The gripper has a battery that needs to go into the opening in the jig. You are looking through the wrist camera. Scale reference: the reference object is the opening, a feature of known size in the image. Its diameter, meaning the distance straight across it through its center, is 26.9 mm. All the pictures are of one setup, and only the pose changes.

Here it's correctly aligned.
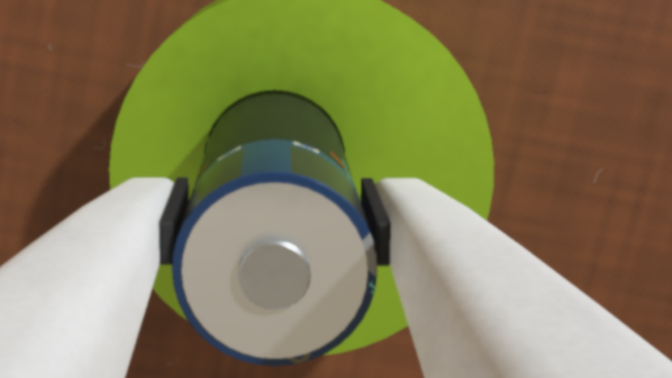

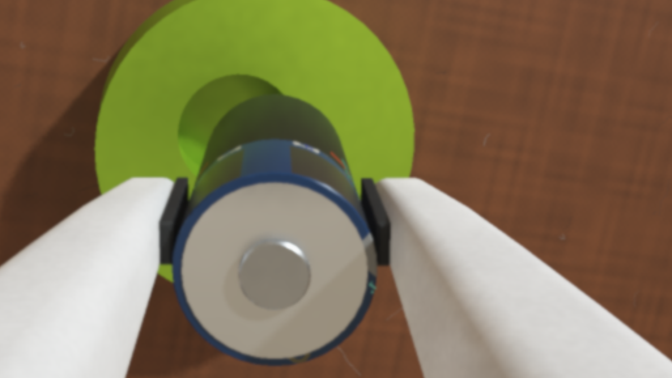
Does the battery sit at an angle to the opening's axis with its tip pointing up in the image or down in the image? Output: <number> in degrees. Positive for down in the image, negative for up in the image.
-0.7

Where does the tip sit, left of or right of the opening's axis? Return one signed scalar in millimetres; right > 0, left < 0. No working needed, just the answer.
3

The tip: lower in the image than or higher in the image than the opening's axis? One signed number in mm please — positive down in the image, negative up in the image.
-2

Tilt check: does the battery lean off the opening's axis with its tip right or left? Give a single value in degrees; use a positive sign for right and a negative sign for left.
10.5

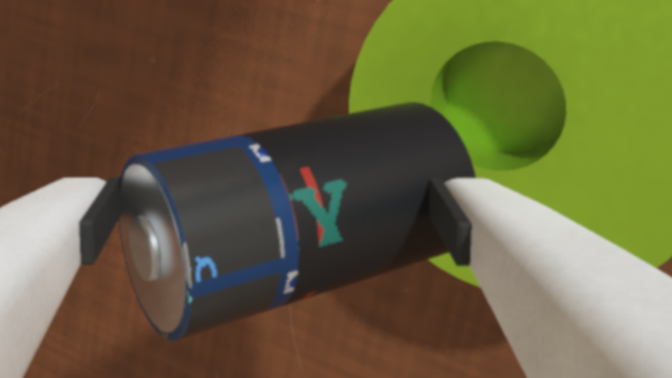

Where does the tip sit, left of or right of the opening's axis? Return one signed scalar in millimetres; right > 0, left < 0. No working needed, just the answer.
-6

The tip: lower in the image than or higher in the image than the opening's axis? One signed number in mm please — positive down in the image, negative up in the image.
5

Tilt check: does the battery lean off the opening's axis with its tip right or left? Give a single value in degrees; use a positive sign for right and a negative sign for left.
34.1

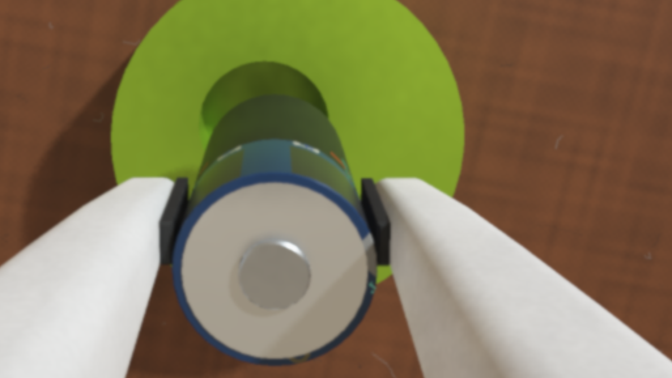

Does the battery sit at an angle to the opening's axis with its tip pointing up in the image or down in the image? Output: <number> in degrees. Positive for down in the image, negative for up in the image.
0.1

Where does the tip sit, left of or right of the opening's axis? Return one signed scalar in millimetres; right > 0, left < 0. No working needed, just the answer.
2

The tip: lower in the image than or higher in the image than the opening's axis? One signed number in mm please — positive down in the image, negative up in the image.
3

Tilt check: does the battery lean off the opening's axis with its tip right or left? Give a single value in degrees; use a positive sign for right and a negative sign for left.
2.1

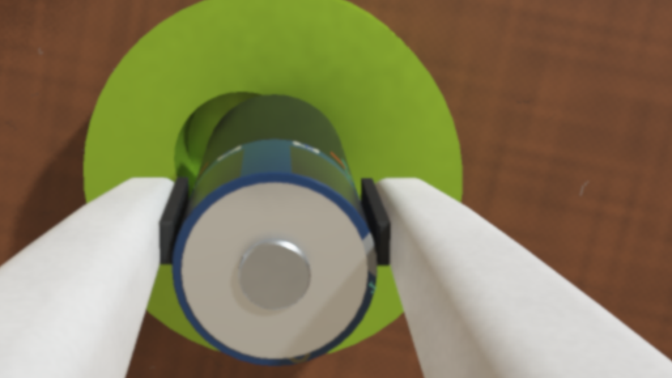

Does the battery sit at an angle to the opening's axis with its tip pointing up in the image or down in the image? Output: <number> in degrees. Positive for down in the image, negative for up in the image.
-2.2

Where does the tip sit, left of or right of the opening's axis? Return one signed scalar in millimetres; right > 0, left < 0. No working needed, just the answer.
6

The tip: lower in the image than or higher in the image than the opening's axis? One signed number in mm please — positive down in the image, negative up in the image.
-1

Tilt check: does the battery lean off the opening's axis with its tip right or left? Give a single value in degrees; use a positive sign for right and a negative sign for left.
-4.2

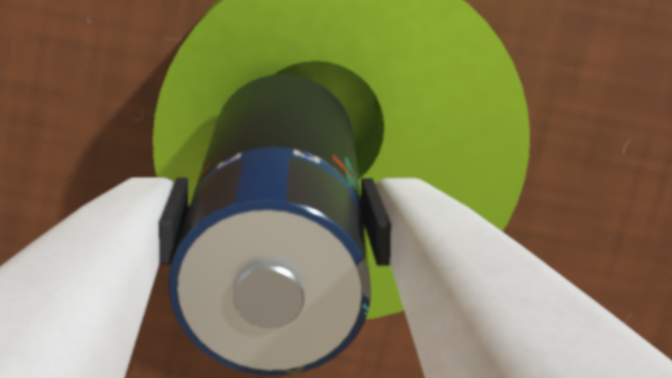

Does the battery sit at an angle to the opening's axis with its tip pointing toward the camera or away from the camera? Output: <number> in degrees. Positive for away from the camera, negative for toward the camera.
-6.8

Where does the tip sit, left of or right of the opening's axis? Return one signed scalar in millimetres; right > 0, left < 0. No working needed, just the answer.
-6

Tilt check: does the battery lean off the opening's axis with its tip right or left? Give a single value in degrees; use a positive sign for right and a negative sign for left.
3.6

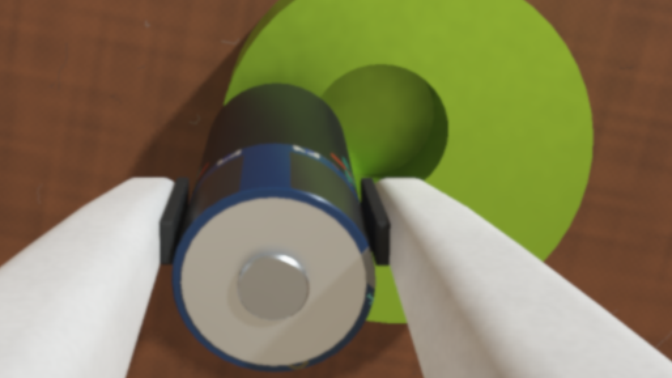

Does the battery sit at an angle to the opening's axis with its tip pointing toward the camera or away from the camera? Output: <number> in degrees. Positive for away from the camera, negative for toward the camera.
-3.5

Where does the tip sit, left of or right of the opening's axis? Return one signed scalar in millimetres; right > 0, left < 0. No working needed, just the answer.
-20

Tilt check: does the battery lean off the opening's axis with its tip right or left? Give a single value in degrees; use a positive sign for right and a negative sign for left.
1.5

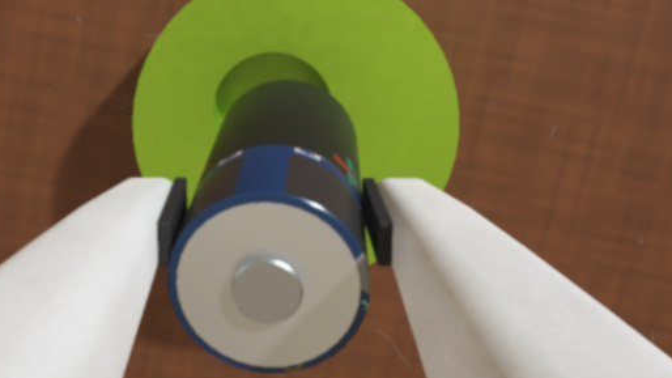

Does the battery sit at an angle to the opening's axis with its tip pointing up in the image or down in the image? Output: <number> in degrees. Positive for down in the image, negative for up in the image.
-6.1

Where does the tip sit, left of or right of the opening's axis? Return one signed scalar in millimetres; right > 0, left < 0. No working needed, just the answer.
3

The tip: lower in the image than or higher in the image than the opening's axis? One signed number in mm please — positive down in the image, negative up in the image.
0

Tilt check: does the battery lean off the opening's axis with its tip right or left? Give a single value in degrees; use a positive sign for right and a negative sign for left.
3.8
